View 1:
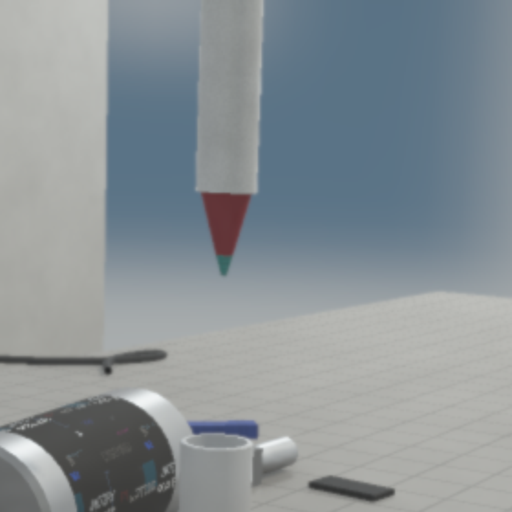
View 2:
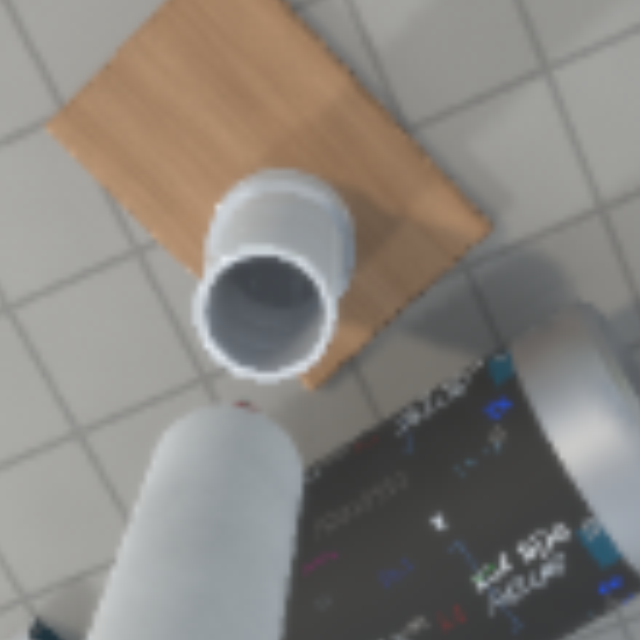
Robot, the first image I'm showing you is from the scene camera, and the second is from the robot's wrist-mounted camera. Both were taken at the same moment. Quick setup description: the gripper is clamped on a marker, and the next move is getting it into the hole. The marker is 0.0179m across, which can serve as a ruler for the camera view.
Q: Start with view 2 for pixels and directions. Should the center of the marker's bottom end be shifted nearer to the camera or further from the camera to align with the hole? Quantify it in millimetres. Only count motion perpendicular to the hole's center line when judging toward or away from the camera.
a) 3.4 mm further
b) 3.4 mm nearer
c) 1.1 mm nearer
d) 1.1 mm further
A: a
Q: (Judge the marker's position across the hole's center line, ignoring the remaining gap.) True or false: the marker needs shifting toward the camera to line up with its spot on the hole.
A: False
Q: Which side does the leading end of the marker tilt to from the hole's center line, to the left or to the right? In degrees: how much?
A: 0°
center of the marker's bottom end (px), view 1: (223, 275)
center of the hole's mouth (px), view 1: (216, 441)
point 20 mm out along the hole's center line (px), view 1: (218, 377)
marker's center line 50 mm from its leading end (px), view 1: (229, 103)
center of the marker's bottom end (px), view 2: (245, 405)
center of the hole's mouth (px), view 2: (265, 314)
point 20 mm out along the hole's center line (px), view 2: (255, 353)
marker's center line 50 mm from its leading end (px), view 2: (205, 566)
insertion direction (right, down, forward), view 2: [-0.03, -0.43, 0.90]
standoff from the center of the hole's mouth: 51.4 mm
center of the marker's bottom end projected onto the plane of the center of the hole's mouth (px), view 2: (273, 295)
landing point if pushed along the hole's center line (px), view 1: (218, 443)
